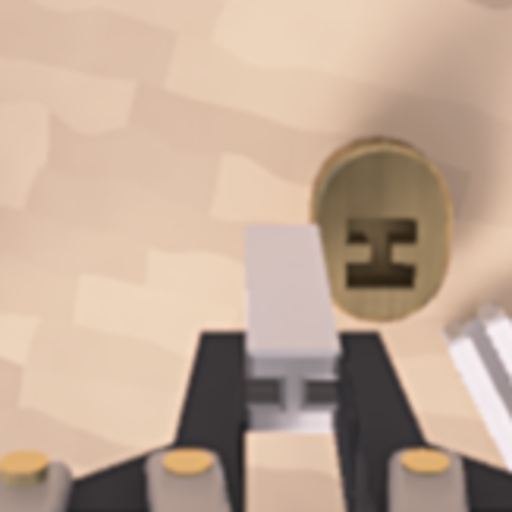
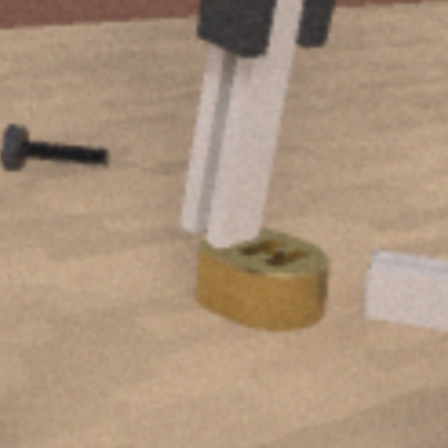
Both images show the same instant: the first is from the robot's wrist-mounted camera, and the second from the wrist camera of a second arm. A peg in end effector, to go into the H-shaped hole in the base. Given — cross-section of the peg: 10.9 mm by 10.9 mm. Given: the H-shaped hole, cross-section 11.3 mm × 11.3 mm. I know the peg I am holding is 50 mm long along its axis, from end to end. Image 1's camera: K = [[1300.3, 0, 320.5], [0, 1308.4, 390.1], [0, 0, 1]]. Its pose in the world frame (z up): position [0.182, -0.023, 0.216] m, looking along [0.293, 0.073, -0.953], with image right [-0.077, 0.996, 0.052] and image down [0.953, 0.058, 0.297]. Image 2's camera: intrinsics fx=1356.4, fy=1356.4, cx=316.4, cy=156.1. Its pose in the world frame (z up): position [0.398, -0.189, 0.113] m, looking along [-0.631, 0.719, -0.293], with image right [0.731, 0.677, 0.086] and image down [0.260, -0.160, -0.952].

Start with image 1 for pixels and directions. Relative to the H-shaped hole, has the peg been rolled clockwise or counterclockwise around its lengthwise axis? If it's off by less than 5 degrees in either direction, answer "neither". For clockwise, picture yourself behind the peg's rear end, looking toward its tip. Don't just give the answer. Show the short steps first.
Across its tip, its midline runs from (249, 256) to (311, 257)
Matched to the H-shaped hole, that would run from (249, 256) to (311, 257)
So it's rolled about 0°
Answer: neither
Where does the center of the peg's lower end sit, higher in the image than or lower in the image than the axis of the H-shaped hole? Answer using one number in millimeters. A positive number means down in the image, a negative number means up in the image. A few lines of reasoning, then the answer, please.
Tip at (280, 257), H-shaped hole at (381, 253)
Gap along the axis ≈ 7.5 mm
Pushed straight in, it lands at (279, 247)
Its miss has a component of 7.3 px up in the image
Scale that way ≈ 6.24 px/mm
Offset = 7.3 / 6.24 = 1.2 mm
Answer: -1.2
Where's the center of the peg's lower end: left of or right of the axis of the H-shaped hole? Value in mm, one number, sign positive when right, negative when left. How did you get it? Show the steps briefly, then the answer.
Tip at (280, 257), H-shaped hole at (381, 253)
Gap along the axis ≈ 7.5 mm
Pushed straight in, it lands at (279, 247)
Its miss has a component of 101.9 px left
Scale that way ≈ 6.28 px/mm
Offset = 101.9 / 6.28 = 16.2 mm
Answer: -16.2
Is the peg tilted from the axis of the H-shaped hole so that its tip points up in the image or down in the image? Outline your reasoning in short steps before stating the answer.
Tip at (280, 257)
50 mm back along its center line: (292, 393)
If it were straight, that would be at (290, 343)
The difference has a component of 50.6 px down in the image
At about 8.24 px/mm, that's 50.6 / 8.24 = 6.1 mm
Its rear end leans asin(6.1 / 50) = 7° that way, so its tip points up in the image
Answer: Up
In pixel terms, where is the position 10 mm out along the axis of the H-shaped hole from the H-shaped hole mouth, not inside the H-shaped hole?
(387, 266)
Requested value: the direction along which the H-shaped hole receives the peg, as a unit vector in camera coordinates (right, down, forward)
[-0.05, -0.30, 0.95]
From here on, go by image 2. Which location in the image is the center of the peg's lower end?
(218, 234)
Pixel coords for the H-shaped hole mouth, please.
(274, 252)
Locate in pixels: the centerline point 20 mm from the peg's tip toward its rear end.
(235, 139)
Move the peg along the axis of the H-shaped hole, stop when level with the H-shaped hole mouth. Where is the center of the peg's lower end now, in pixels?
(216, 270)
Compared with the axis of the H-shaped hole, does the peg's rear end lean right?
Yes
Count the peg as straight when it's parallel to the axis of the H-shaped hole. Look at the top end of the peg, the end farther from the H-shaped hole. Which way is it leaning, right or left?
Right
